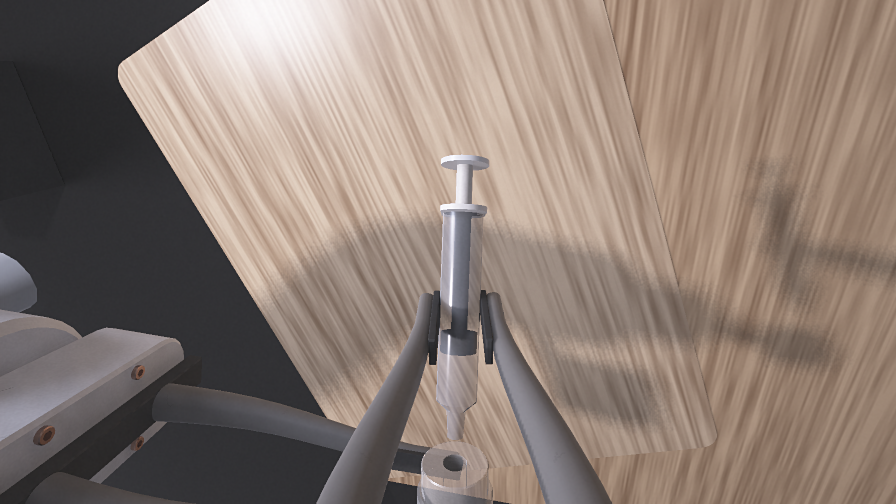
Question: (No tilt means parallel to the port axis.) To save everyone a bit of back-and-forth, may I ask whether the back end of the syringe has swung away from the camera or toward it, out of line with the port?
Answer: Away
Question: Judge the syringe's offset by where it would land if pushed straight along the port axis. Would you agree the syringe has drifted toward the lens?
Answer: Yes
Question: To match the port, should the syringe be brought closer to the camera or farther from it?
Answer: Farther
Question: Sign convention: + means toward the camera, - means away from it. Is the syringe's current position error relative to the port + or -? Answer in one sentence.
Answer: The error is +.
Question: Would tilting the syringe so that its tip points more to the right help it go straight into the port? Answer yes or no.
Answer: yes
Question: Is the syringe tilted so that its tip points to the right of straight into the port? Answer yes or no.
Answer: no
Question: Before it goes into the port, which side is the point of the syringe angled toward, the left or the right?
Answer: It's angled toward the left.
